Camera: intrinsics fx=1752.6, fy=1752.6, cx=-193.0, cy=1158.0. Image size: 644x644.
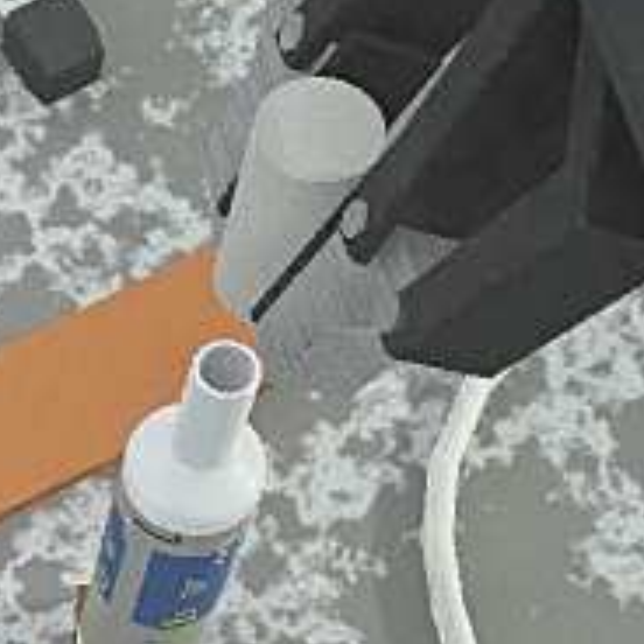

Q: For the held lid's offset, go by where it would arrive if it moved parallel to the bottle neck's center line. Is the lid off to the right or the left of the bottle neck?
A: It's off to the right.
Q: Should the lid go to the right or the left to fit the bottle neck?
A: It should go to the left.
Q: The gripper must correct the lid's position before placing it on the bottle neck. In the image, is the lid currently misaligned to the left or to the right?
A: To the right
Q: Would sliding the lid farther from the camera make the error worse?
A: No
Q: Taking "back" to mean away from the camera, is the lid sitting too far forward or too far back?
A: too far forward
